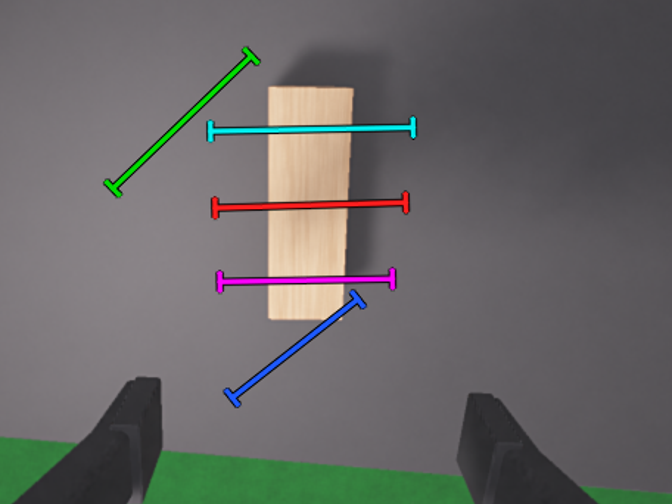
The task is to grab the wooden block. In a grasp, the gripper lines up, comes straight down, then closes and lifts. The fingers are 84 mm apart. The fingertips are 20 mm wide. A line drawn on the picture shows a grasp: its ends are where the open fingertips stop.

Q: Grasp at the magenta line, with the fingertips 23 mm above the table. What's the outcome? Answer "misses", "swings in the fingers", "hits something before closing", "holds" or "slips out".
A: holds
